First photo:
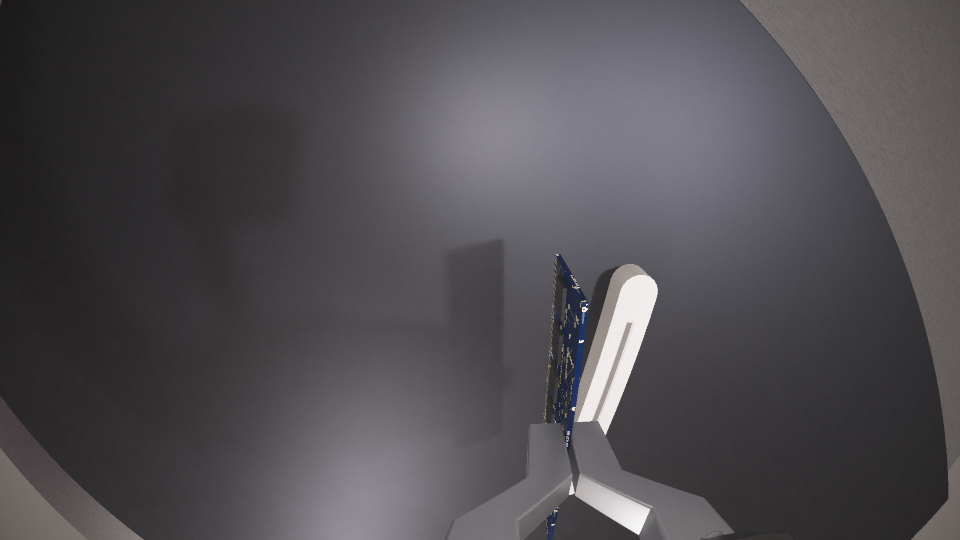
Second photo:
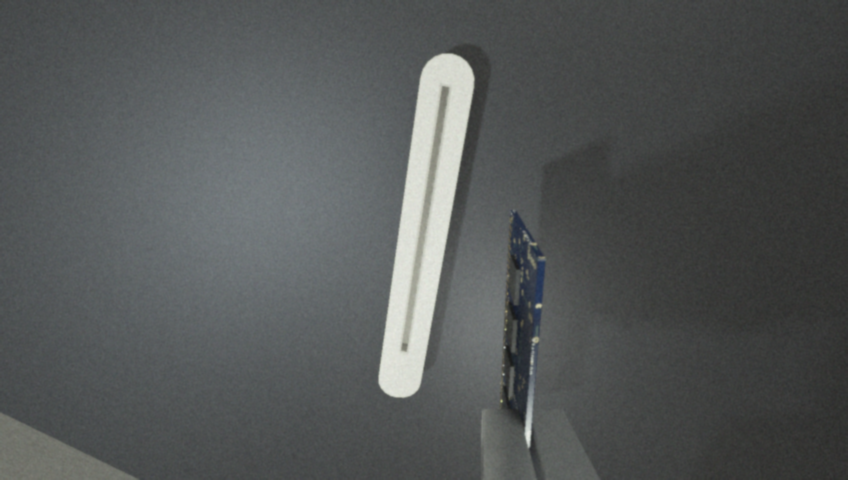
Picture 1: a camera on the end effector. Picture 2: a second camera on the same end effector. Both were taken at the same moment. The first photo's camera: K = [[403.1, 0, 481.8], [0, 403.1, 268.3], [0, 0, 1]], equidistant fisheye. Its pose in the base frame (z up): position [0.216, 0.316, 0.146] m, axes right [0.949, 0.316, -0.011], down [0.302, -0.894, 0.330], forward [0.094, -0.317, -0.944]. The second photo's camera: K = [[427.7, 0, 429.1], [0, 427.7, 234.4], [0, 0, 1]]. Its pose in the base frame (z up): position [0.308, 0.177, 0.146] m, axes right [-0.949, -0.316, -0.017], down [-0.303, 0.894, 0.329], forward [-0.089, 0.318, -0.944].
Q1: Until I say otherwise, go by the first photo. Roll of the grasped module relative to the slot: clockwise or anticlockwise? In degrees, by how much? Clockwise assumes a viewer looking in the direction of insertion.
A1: Anticlockwise, 9°
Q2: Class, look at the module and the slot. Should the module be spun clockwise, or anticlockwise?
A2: clockwise
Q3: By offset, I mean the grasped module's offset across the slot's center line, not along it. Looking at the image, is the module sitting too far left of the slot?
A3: Yes
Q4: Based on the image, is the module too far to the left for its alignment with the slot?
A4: Yes
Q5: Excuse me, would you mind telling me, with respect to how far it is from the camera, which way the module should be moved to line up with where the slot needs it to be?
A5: Farther from the camera
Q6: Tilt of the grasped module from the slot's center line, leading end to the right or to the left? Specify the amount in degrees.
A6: 0°
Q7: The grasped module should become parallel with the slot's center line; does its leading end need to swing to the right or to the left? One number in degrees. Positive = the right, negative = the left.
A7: 0
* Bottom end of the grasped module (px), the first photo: (548, 380)
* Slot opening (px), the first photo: (596, 416)
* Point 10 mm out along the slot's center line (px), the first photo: (602, 431)
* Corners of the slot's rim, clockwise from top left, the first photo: (626, 326), (631, 327), (571, 483), (566, 482)
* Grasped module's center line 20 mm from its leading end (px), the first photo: (557, 416)
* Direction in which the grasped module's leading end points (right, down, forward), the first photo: [0.01, -0.33, 0.94]
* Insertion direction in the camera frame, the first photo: [0.01, -0.33, 0.94]
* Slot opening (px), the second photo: (422, 233)
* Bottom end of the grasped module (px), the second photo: (504, 350)
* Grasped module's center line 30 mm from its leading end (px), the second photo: (522, 420)
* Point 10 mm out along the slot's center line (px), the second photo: (421, 244)
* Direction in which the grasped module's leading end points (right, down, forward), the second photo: [0.02, -0.33, 0.94]
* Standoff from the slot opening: 17.1 mm
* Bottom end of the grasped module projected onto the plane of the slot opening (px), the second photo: (497, 322)
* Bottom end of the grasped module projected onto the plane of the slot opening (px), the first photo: (543, 354)
